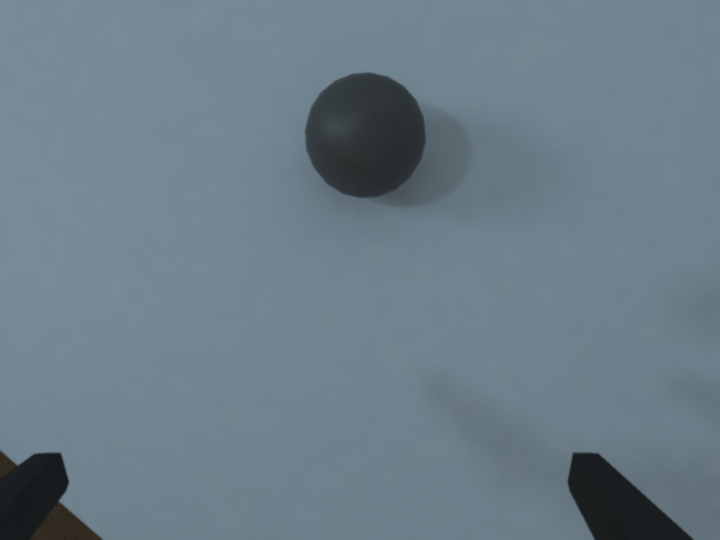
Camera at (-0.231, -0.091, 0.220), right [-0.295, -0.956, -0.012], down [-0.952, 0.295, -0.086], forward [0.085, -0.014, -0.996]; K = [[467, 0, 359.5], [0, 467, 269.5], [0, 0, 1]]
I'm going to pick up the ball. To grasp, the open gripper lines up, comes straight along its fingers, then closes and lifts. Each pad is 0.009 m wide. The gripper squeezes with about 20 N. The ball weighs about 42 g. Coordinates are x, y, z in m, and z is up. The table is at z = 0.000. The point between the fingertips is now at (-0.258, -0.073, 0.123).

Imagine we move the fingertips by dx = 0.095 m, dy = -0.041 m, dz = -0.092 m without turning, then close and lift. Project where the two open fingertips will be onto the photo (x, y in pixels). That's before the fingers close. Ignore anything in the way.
(247, 137) and (491, 135)

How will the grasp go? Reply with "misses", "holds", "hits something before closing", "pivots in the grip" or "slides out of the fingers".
holds

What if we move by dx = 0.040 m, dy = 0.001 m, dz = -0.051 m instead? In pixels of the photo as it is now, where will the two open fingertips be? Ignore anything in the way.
(134, 290) and (453, 289)

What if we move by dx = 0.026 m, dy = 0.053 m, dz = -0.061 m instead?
(8, 378) and (310, 377)
